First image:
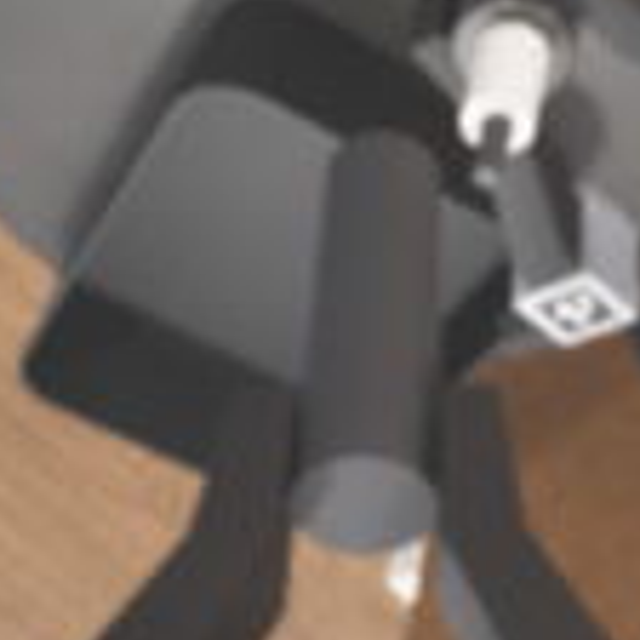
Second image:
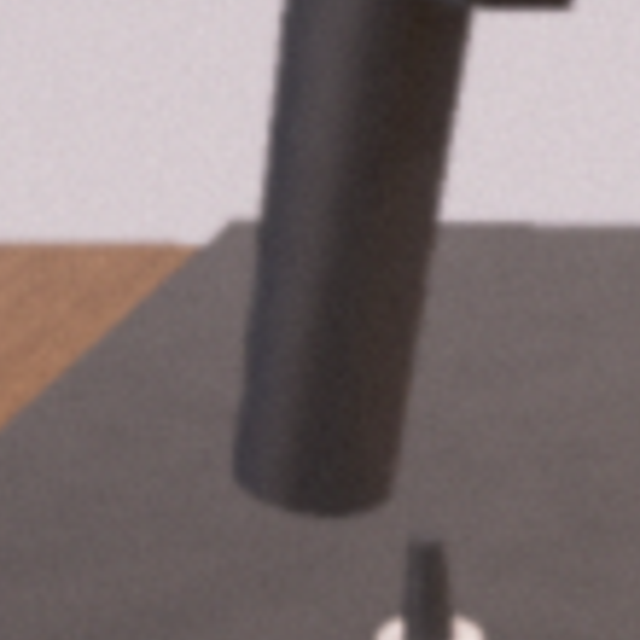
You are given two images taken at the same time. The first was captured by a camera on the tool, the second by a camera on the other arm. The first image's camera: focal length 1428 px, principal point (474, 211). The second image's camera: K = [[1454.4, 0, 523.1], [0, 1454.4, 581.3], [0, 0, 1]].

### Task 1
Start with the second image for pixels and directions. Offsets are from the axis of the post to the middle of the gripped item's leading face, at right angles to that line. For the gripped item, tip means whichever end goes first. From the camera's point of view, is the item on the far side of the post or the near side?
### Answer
The far side
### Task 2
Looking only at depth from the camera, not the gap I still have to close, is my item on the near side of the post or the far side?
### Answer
It's on the far side.
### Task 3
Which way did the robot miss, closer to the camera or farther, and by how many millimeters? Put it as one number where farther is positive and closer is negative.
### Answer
+9.5 mm
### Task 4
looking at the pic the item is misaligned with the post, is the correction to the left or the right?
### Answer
to the right
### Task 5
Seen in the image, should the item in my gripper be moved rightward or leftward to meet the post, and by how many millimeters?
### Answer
Rightward, 10.0 mm
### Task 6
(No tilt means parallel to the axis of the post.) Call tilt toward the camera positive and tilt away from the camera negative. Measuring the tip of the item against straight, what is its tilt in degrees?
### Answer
-2°
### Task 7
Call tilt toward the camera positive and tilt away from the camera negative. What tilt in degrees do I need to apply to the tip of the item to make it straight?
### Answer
+2°
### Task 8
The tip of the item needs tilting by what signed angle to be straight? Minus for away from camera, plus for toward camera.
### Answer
+2°
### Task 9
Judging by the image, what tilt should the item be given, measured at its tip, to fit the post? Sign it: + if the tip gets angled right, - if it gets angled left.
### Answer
11°
